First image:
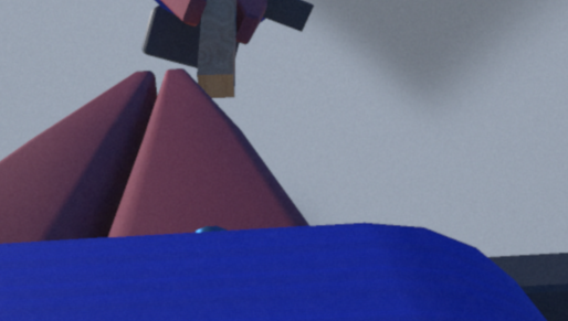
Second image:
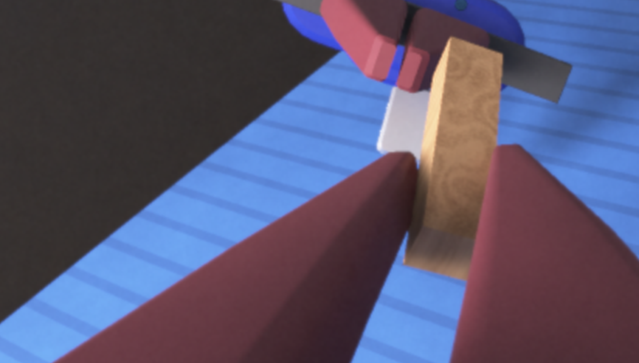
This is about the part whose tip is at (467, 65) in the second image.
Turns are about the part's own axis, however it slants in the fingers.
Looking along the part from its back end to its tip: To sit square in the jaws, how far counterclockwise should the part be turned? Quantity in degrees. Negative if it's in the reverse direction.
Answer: +27.2
